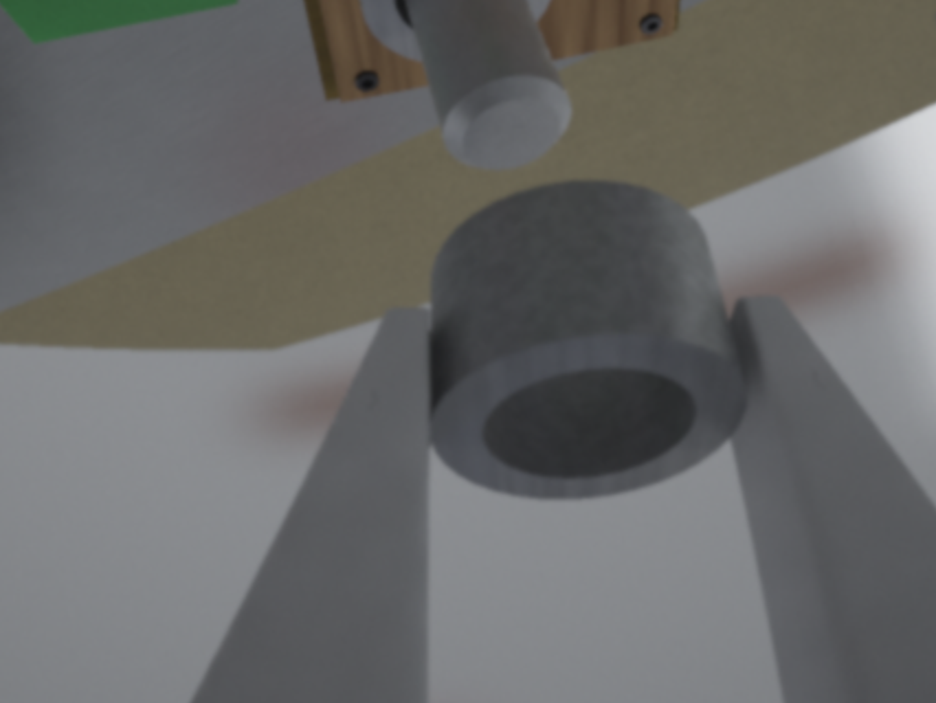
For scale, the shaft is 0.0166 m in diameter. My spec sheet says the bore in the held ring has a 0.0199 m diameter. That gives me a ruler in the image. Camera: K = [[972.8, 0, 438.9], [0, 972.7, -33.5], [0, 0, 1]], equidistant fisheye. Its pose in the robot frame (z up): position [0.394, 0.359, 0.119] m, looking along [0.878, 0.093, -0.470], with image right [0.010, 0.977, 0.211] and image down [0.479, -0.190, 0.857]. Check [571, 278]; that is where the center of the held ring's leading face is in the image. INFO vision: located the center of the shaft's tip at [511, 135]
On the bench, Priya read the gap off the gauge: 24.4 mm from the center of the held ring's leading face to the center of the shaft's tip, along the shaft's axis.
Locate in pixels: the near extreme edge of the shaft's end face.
[500, 103]

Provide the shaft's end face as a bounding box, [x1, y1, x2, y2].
[462, 99, 559, 169]

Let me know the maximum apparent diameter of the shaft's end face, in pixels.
101 px

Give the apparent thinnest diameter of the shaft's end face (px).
65 px

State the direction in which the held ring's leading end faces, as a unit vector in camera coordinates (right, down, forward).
[0.00, -0.52, 0.85]

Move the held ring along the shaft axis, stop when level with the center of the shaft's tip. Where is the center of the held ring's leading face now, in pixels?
[514, 116]

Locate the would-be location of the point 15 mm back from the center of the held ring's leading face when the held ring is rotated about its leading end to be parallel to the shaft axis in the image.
[614, 398]

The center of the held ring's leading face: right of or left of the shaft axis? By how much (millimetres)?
Right, 1 mm

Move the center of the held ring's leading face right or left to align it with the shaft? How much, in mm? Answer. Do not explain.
Left, 1 mm

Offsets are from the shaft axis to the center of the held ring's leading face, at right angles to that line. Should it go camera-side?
No.

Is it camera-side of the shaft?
Yes.

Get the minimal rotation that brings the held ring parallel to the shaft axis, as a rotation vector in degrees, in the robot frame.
[-10, 7, -4]

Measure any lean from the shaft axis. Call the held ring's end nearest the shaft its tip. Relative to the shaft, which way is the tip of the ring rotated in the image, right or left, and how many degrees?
Right, 9 degrees

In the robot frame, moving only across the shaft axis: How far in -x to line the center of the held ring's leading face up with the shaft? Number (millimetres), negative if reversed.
-3

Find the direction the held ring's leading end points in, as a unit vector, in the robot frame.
[0.50, 0.18, -0.85]

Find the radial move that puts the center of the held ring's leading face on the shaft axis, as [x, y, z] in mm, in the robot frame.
[3.0, -0.5, 1.3]

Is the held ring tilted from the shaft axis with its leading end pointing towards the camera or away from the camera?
Away
